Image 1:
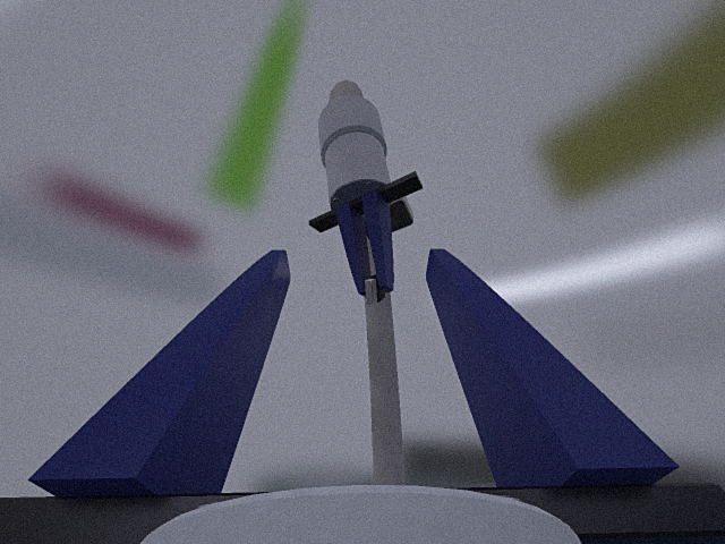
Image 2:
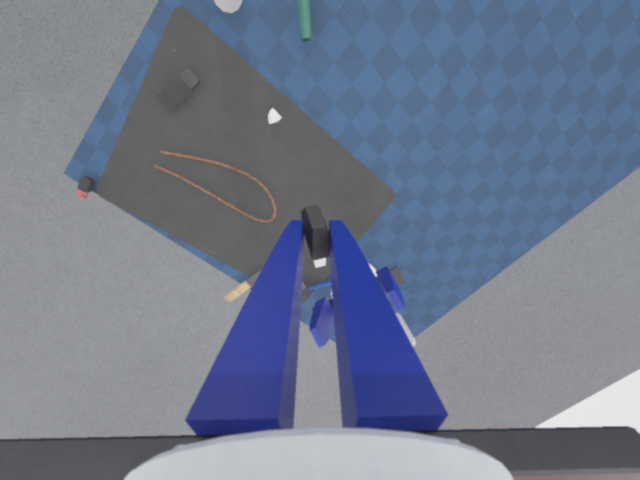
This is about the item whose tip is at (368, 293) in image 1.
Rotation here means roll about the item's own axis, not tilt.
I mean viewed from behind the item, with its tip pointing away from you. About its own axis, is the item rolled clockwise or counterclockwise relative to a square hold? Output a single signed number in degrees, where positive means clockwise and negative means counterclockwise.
-15.6
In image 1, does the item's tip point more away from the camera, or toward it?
toward
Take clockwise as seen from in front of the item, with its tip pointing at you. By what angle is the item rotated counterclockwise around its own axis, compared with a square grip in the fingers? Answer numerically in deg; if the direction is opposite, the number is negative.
-15.6
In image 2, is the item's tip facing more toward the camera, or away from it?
away
